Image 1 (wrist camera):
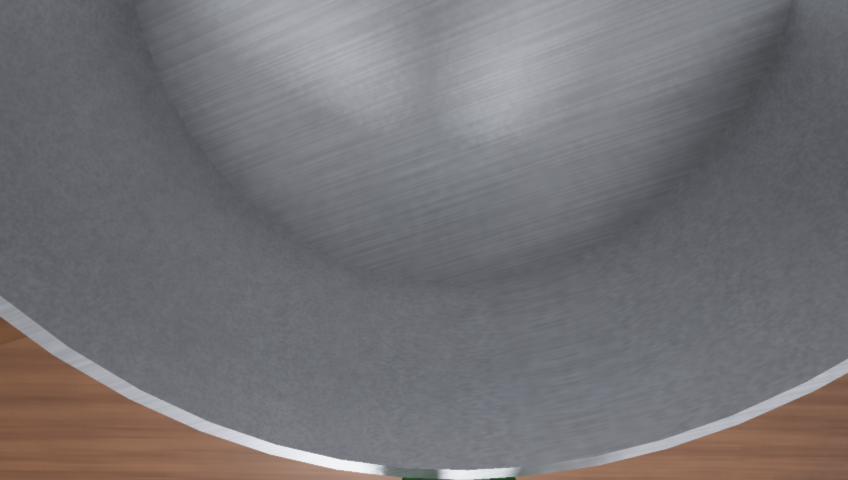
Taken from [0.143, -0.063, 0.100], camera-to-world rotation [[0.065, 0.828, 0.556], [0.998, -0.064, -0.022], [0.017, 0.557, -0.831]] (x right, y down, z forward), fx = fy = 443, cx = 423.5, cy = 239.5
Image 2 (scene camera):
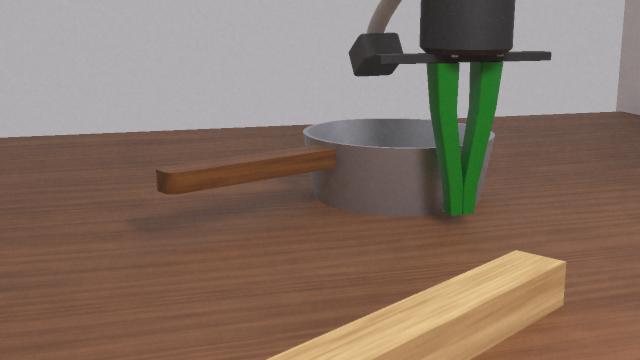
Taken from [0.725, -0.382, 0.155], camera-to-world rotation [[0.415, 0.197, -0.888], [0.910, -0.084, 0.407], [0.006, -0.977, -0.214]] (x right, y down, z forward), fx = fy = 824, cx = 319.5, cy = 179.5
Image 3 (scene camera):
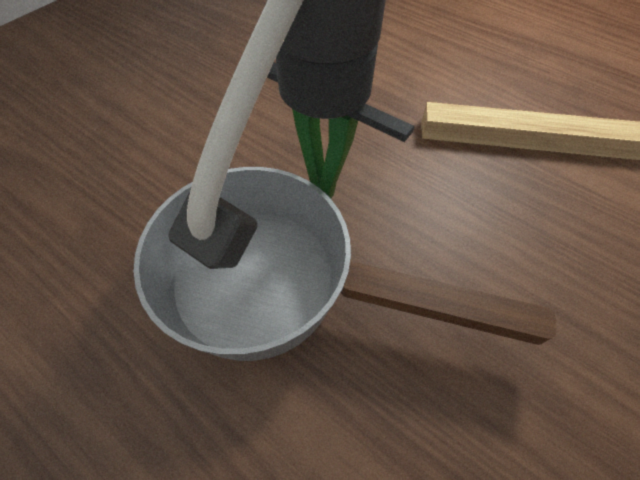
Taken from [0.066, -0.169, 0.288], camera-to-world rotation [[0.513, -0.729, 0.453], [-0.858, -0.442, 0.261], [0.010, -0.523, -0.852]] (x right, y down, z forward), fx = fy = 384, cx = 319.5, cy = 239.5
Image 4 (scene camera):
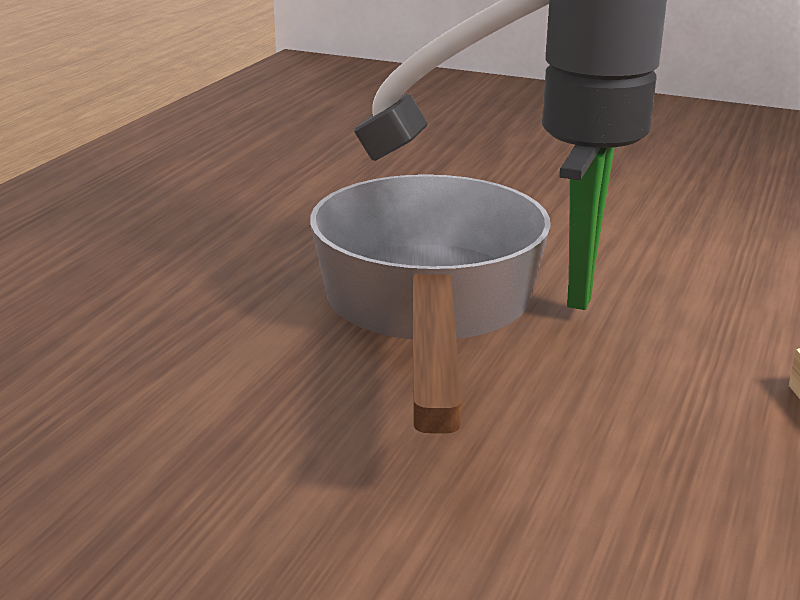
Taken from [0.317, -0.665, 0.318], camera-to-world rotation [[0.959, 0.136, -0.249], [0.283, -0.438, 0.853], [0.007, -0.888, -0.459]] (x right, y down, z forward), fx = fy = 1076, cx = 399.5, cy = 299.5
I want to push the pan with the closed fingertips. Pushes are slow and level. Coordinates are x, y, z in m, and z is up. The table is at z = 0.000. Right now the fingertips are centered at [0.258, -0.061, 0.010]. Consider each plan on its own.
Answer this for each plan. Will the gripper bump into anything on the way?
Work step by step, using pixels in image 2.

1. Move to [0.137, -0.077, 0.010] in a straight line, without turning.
Path of the gripper's tip: [458, 212] to [359, 180]
Height above the table: 0.010 m to 0.010 m
After 0.019 m, a finger hits the pan at [426, 148].
Answer: Yes

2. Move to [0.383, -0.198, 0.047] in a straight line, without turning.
Path of the gripper's tip: [458, 212] to [370, 226]
Height above the table: 0.010 m to 0.047 m
Nothing is in the way.
Answer: No
